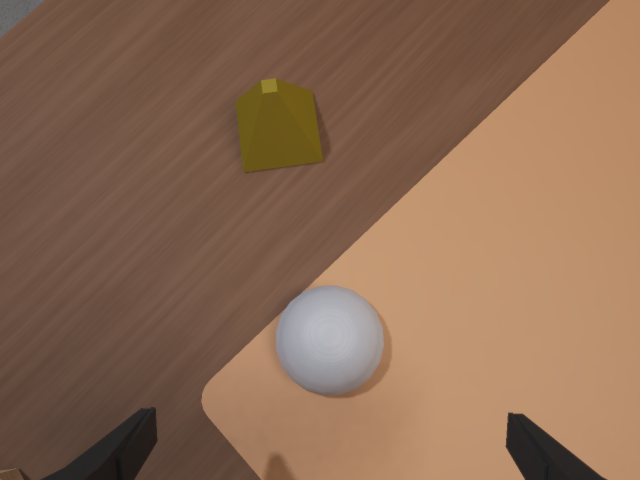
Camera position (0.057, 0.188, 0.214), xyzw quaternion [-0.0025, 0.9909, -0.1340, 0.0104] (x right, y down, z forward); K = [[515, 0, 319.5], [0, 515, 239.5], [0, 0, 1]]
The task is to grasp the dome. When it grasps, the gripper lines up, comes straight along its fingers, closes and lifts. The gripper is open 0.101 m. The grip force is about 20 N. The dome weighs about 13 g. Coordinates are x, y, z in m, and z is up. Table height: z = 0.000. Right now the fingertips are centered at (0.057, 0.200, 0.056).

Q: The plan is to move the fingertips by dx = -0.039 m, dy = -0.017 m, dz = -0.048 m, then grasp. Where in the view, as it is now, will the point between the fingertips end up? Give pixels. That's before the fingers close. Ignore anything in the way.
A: (431, 370)

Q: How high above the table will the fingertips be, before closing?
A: 0.008 m

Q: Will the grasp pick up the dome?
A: No

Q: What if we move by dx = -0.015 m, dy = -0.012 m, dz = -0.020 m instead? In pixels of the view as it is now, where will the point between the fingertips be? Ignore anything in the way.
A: (374, 382)

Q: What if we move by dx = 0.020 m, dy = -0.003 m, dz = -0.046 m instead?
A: (278, 408)

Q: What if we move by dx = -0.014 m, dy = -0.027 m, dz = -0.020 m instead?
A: (371, 336)
